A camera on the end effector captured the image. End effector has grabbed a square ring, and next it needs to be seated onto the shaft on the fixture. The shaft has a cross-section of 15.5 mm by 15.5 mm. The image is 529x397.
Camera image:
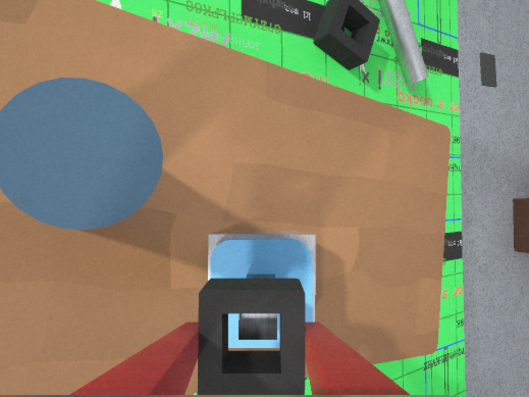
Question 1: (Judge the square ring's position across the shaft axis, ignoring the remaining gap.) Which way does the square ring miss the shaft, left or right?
left
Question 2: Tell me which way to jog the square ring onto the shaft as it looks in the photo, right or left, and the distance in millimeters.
Right, 1.4 millimeters
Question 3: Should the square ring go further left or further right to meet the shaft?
right
